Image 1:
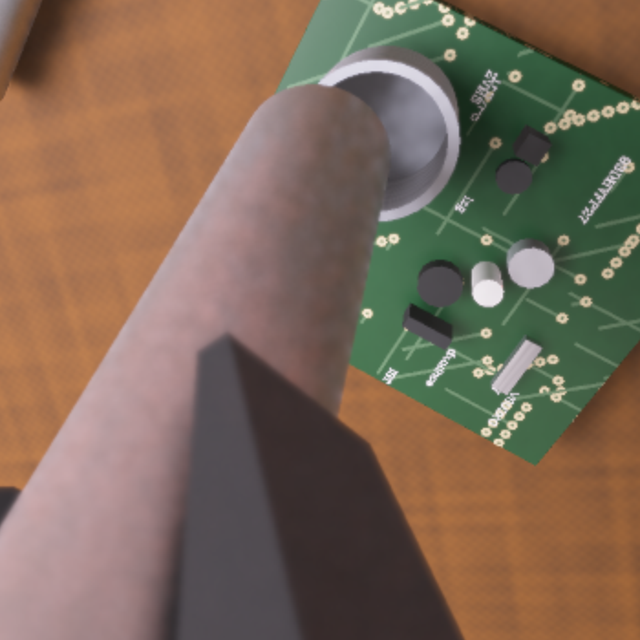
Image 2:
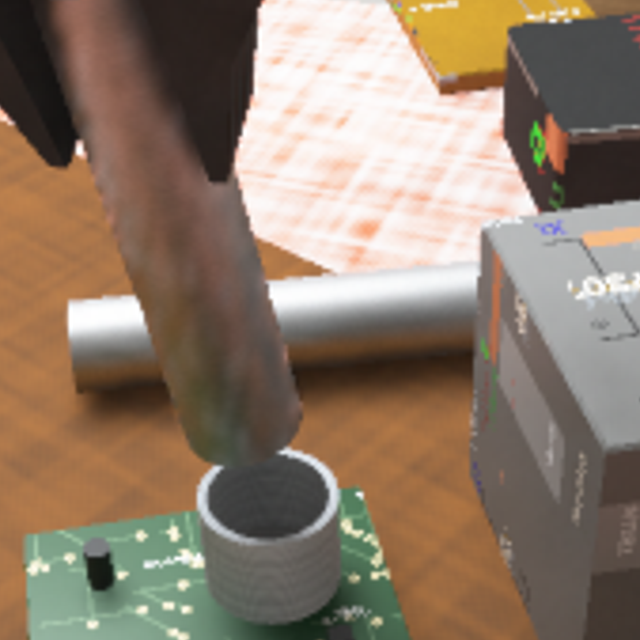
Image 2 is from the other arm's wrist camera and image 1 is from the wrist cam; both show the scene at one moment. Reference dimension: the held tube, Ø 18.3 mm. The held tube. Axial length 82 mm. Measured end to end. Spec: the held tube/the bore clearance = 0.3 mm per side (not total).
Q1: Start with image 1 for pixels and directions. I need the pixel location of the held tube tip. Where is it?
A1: (315, 155)

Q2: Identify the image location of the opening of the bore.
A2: (373, 143)

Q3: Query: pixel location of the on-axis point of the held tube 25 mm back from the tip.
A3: (273, 260)

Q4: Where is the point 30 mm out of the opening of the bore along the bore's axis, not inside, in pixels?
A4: (348, 210)

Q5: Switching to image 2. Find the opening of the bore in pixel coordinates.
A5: (267, 494)

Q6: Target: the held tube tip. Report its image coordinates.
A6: (243, 421)

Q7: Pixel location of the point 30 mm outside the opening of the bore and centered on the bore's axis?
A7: (258, 340)

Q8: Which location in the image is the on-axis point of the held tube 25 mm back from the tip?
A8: (205, 302)

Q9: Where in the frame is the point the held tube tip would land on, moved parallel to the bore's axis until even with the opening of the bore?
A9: (247, 471)

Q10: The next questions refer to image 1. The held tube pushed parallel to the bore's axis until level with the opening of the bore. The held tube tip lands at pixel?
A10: (326, 137)

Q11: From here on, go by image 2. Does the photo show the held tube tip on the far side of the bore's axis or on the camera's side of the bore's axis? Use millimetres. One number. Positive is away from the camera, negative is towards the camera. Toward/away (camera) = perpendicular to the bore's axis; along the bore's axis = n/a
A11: +6

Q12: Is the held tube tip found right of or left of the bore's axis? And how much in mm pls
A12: 3 mm left

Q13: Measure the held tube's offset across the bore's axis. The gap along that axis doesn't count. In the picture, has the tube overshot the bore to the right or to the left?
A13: It has overshot to the left.

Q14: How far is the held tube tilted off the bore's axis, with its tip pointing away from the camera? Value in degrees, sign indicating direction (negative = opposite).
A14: +5

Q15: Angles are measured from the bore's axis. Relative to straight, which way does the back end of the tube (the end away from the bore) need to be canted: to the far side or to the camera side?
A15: Far side

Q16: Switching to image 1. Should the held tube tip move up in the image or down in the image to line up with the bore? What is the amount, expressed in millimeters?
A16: 0 mm
